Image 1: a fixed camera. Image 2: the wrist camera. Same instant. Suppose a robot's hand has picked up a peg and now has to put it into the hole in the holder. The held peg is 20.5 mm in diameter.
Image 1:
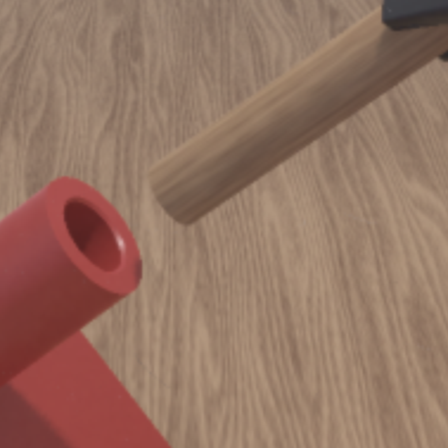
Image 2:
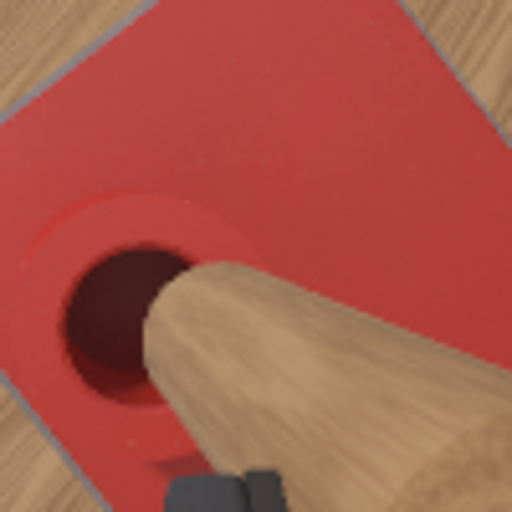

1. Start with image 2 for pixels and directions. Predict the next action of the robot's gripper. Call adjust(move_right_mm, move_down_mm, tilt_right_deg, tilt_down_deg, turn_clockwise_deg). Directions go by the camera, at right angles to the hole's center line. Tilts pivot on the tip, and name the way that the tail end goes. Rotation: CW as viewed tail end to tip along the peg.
adjust(-8.1, 0.7, -2, -1, 0)
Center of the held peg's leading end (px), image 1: (172, 194)
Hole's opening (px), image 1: (95, 234)
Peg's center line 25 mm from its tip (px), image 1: (238, 148)
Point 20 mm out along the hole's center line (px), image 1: (145, 196)
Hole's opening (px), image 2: (145, 329)
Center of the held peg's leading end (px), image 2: (221, 341)
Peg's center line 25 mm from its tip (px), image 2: (256, 368)
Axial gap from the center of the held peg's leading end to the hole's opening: 23.5 mm
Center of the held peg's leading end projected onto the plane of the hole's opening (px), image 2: (201, 323)
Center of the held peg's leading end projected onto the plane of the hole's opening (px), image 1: (112, 238)

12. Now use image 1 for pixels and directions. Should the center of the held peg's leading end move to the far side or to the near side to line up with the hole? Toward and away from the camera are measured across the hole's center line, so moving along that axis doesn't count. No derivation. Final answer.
Near side

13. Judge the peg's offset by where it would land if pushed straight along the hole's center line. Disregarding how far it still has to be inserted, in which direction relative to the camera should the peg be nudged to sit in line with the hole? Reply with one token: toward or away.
toward
